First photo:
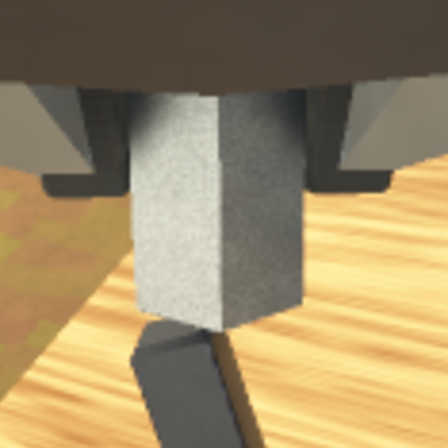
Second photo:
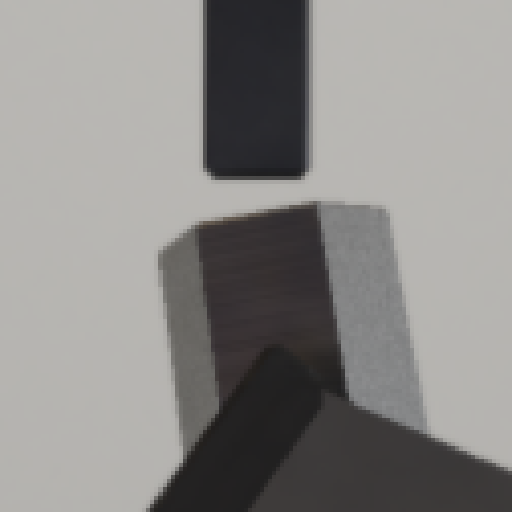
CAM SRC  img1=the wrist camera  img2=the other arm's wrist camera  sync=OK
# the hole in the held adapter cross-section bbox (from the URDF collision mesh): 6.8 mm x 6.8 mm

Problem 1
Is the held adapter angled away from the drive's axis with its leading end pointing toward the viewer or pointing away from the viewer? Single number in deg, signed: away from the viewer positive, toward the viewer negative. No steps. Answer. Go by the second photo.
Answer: 18
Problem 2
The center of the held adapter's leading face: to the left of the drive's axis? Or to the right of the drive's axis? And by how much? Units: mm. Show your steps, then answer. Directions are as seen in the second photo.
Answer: Leading end at [271, 227], drive at [257, 175]
Gap along the axis ≈ 2.4 mm
Pushed straight on, it lands at [271, 184]
Its miss has a component of 14.1 px to the right
Scale that way ≈ 16.81 px/mm
Offset = 14.1 / 16.81 = 0.8 mm
Final answer: Right, 0.8 mm
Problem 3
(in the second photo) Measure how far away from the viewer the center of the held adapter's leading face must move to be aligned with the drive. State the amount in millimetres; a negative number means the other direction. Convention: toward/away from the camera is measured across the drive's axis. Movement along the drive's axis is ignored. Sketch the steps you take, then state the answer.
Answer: The second photo: leading end at [271, 227], drive at [257, 175]
The first photo: leading end at [218, 286], drive at [172, 327]
Let g be the gap along the axis, d the offset away from the second photo's camera, and s the offset to the right in the second photo
s ≈ 0.8 mm
In the second photo it looks 2.9 mm out along the axis: 0.99 g - 0.12 d = 2.9
In the first photo it looks 4.1 mm across the axis (right is positive): -0.96 d - 0.26 s = 4.1
Solving: g = 2.4 mm, d = -4.5 mm
Final answer: 4.5
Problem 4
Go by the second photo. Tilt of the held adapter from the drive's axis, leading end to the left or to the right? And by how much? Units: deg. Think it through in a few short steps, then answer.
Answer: Leading end at [271, 227]
10 mm back along its center line: [299, 409]
If it were straight, that would be at [271, 406]
The difference has a component of 27.3 px to the right
At about 17.69 px/mm, that's 27.3 / 17.69 = 1.5 mm
Its rear end leans asin(1.5 / 10) = 9° that way, so its leading end points to the left
Final answer: Left, 9 degrees
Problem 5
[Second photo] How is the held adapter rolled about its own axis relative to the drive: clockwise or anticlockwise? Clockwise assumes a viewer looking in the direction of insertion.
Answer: Anticlockwise
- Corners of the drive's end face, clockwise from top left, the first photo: [145, 322], [210, 305], [201, 332], [133, 349]
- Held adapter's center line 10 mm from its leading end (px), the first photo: [216, 160]
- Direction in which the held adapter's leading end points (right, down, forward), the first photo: [0.01, 0.88, 0.47]
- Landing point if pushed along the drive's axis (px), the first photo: [228, 316]
